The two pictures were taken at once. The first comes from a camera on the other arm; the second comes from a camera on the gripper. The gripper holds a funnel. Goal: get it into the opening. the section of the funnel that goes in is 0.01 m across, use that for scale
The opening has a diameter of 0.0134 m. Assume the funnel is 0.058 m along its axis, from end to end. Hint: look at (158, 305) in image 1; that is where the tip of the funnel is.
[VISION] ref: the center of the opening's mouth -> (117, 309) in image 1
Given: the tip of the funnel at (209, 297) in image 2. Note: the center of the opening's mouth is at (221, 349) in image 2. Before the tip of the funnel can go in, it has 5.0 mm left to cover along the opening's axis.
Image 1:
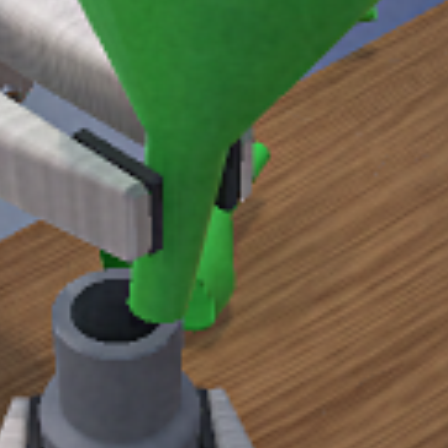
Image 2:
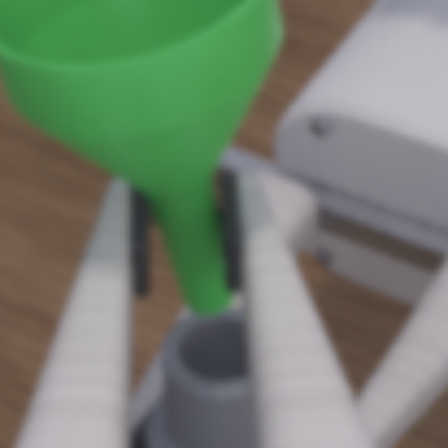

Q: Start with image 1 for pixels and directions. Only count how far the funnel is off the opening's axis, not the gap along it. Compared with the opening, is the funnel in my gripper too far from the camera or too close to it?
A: It's too close to the camera.

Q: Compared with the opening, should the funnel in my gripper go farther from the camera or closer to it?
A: It should go farther from the camera.

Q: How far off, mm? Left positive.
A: -6 mm

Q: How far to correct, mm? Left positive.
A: 6 mm

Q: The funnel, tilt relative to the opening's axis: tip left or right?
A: left

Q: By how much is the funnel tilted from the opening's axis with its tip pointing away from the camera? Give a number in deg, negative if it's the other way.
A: -6.2
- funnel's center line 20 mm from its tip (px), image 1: (181, 176)
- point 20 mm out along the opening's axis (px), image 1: (114, 198)
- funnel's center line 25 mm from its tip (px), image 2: (177, 180)
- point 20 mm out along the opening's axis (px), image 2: (221, 260)
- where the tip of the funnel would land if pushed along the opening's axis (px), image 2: (209, 317)
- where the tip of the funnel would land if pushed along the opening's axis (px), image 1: (157, 330)
